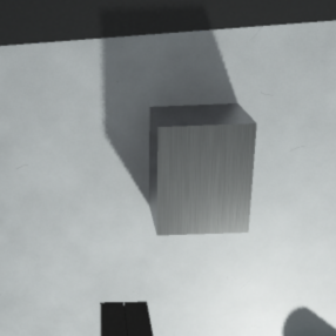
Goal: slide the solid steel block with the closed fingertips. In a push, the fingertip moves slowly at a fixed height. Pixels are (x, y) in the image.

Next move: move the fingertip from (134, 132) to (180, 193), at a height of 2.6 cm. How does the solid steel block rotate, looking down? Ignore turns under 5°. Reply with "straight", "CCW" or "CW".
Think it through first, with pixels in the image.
In the image, it goes mostly down.
The center of mass is at (198, 168).
The push's line passes left of the center of mass.
Pushing down, left of the center of mass, turns it counterclockwise.
Answer: CCW
